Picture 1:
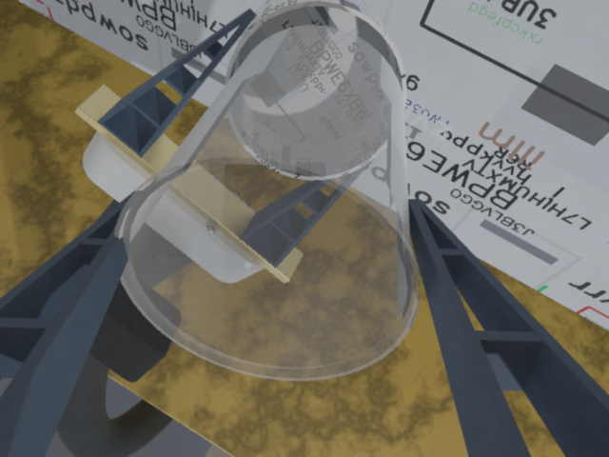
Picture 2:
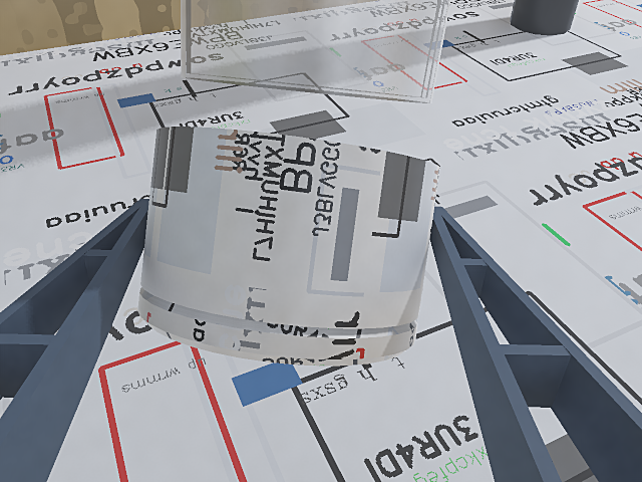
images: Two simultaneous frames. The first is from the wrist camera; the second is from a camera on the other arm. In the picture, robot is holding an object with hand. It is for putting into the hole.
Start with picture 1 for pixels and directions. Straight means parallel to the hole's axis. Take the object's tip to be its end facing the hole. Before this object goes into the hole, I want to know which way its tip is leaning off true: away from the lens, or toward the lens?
Toward the lens
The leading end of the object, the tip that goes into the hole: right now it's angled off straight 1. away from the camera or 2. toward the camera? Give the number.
2
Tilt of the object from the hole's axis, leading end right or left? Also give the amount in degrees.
right, 10 deg
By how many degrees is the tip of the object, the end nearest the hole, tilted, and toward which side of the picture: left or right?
10° to the right
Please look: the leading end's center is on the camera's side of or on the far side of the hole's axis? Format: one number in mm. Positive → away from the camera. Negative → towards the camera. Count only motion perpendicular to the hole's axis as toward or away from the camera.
-0.2
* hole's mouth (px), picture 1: (315, 99)
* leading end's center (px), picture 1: (316, 112)
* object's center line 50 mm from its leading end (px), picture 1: (286, 210)
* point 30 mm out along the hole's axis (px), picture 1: (317, 133)
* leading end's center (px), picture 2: (307, 90)
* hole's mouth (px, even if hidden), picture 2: (299, 152)
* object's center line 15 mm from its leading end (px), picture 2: (314, 16)
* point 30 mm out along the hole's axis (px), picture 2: (317, 13)
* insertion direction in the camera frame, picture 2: [-0.13, 0.99, 0.07]
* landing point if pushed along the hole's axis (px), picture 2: (299, 152)
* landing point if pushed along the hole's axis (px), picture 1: (315, 98)
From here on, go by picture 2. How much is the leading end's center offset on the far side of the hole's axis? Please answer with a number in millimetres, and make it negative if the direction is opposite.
0.2
